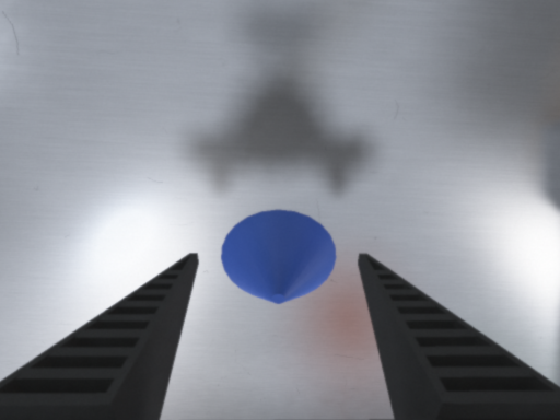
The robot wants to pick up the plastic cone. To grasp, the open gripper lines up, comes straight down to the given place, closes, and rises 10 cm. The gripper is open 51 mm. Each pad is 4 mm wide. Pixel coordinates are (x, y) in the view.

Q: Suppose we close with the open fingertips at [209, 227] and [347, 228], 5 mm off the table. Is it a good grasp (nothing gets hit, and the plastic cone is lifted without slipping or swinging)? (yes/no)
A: no
